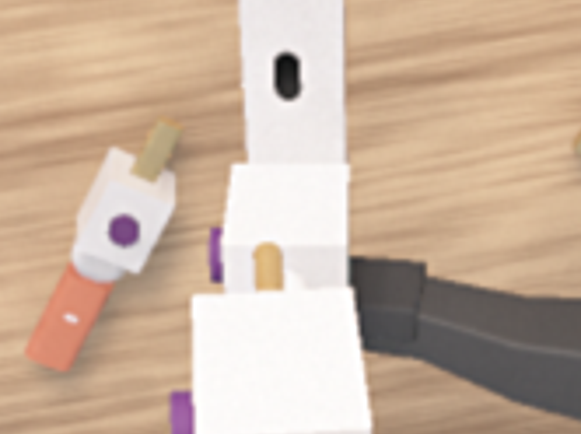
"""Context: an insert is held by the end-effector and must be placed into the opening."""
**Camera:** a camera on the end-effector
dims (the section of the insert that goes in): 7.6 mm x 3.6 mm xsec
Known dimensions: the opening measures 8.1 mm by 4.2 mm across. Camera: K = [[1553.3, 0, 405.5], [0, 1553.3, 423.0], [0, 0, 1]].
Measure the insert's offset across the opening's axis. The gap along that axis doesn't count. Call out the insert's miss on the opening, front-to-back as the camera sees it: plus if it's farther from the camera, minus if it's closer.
+1 mm
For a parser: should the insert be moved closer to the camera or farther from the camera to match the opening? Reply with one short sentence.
It should be moved closer to the camera.
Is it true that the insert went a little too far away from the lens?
Yes
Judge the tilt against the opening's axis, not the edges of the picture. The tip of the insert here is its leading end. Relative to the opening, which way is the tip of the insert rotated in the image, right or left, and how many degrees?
Left, 6 degrees
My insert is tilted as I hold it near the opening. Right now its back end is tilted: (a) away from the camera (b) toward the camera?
a
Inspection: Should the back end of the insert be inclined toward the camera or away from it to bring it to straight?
The back end should be inclined 3° toward the camera.
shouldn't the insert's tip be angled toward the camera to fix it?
no
